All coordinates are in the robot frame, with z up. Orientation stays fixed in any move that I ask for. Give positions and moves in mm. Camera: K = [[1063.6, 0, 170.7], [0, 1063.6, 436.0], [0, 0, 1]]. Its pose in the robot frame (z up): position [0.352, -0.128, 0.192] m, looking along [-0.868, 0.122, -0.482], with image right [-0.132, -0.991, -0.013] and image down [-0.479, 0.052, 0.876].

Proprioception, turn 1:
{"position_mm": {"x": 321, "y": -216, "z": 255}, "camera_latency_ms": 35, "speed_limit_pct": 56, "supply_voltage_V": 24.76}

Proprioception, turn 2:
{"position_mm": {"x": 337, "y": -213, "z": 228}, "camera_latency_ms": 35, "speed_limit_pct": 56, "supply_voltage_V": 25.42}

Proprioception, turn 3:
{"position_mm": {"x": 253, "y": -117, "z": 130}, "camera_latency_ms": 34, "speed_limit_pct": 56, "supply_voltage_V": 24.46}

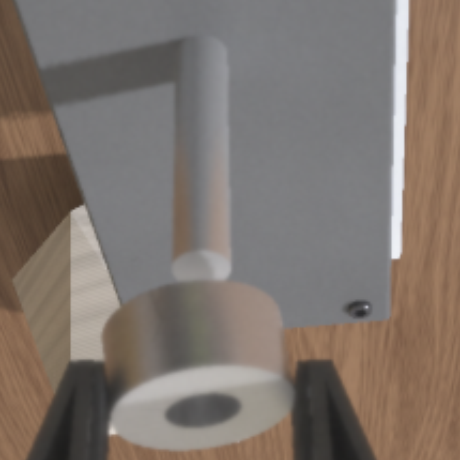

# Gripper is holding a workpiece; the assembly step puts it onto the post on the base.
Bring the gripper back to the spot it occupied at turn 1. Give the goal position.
{"x": 321, "y": -216, "z": 255}
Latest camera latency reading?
34 ms
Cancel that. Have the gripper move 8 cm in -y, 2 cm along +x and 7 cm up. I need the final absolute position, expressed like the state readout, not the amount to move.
{"x": 273, "y": -197, "z": 200}
